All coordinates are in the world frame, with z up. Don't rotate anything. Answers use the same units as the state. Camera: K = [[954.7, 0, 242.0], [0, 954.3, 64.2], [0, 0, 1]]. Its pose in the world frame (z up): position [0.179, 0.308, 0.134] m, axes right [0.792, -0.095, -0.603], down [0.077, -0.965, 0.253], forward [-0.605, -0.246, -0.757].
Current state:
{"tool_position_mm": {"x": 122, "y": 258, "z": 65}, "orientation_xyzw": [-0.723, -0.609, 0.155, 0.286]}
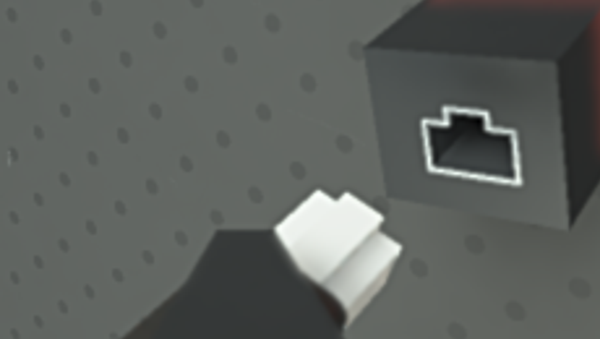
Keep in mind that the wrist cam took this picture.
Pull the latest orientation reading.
[-0.723, -0.609, 0.155, 0.286]

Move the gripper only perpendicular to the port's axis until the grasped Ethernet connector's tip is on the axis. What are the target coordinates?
{"x": 128, "y": 259, "z": 65}
